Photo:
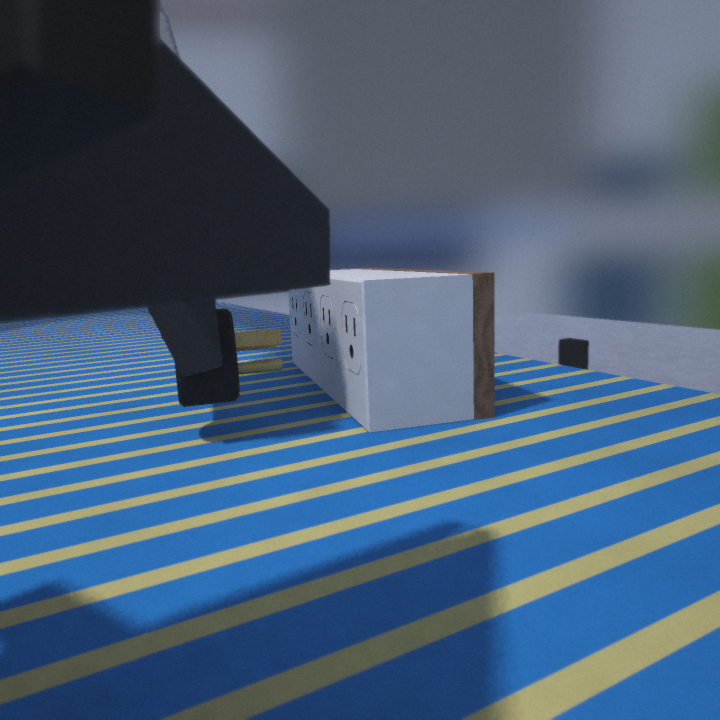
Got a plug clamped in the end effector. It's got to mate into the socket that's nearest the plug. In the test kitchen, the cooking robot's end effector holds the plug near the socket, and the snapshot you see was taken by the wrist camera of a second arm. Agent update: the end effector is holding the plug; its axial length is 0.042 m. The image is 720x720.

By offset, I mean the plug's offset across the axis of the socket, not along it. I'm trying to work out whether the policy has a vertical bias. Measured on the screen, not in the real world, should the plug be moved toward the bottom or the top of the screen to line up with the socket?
Top

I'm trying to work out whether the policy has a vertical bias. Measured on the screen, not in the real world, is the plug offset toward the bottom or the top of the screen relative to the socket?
Bottom

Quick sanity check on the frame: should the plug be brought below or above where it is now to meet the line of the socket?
Above

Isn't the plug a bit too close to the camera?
No

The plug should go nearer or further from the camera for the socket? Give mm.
Nearer, 5.4 mm.

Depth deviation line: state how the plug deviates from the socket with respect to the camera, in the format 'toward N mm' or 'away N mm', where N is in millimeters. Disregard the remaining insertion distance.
away 5.4 mm
